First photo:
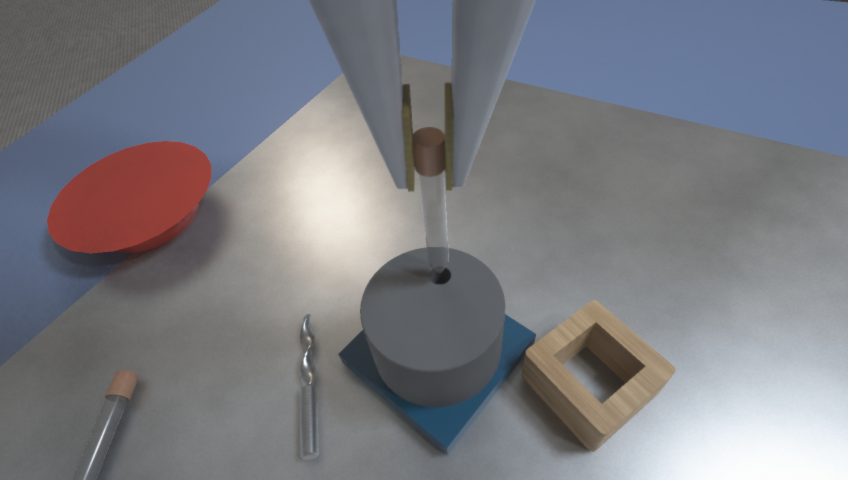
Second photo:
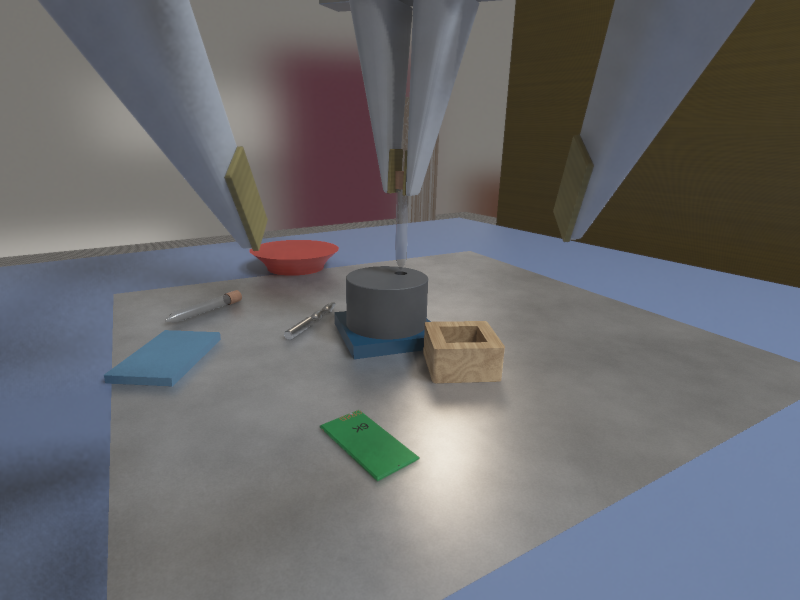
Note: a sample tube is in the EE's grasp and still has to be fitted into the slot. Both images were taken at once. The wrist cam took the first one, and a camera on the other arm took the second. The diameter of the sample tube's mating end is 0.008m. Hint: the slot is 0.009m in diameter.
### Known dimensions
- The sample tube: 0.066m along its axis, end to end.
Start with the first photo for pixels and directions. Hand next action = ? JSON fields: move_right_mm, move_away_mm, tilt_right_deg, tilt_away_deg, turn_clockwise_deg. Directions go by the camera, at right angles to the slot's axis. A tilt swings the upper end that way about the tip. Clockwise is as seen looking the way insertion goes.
{"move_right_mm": 0.0, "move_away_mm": 0.1, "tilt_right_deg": 0, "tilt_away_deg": 0, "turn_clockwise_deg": 0}
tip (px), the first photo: (439, 271)
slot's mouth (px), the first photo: (440, 275)
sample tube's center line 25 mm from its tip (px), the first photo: (436, 229)
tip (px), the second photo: (400, 269)
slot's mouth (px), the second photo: (400, 273)
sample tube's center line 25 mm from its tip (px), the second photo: (401, 233)
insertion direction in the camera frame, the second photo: [-0.02, 0.95, 0.32]
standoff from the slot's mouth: 3.1 mm
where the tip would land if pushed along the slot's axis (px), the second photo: (400, 273)
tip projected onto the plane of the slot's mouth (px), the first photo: (440, 275)
